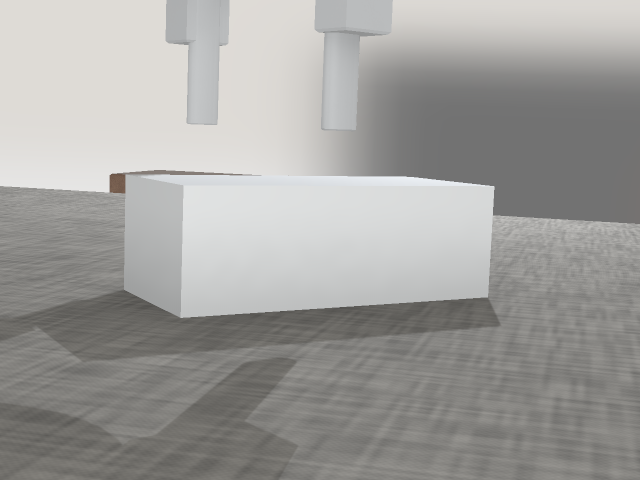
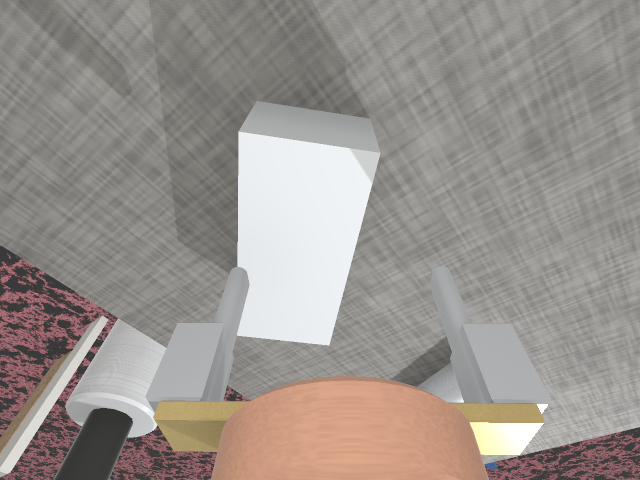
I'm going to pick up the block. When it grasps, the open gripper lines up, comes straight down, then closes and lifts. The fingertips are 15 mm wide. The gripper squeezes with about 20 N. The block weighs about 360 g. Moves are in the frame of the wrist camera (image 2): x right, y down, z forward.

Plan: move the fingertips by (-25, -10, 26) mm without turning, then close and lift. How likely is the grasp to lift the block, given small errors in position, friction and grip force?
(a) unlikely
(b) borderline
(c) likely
c

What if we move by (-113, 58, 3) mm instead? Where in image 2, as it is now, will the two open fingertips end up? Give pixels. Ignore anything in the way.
(21, 394) and (196, 395)

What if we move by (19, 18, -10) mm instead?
(285, 320) and (479, 320)
